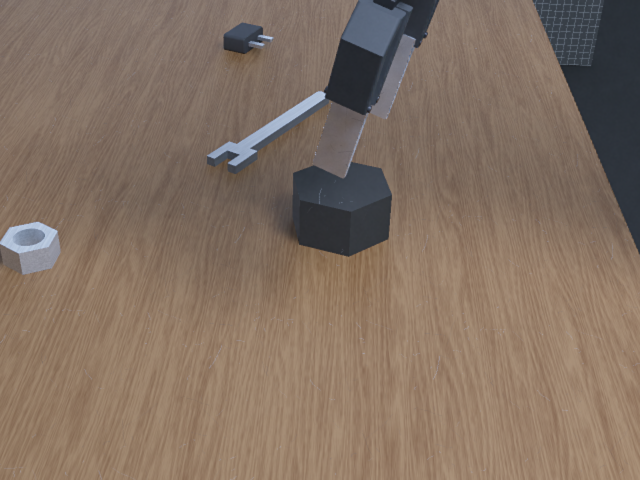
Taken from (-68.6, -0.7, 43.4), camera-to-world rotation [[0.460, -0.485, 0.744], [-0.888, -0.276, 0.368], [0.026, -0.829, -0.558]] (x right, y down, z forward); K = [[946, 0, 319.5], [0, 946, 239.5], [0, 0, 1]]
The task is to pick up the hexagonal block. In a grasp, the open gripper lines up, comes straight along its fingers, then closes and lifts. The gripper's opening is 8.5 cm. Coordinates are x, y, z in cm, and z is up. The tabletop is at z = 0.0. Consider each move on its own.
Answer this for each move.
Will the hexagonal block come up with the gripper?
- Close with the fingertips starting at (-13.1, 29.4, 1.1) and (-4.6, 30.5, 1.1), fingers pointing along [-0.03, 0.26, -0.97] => Yes.
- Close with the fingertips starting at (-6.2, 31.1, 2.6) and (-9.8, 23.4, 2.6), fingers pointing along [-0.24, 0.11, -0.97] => Yes.
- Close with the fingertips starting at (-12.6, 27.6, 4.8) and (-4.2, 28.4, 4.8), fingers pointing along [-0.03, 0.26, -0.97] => No.
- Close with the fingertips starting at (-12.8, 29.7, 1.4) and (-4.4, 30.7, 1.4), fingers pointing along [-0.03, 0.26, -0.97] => Yes.
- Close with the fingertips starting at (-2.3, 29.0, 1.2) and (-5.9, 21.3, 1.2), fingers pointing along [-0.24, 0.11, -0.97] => No.
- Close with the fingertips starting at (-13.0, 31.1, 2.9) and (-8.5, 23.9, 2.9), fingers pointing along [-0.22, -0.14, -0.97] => No.
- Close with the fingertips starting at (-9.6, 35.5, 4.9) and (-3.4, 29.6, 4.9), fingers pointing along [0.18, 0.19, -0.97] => No.
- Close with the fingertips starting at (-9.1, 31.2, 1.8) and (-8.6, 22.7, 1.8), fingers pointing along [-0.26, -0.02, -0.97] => No.
